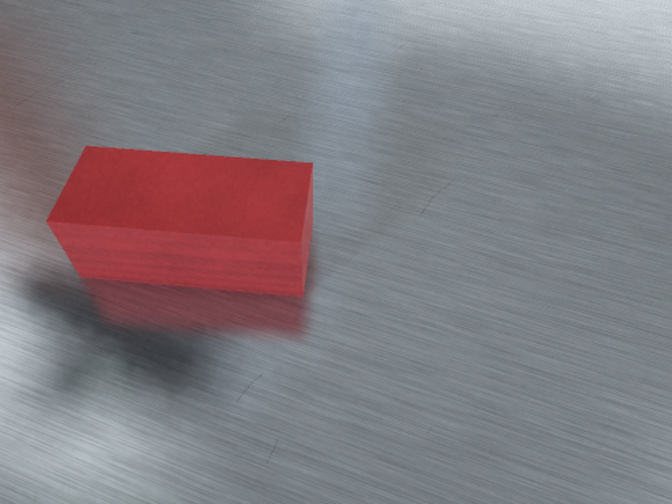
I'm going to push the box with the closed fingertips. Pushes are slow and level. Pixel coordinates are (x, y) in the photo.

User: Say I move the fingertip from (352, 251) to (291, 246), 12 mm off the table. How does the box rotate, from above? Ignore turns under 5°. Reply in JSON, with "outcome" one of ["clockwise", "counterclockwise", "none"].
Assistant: {"outcome": "none"}
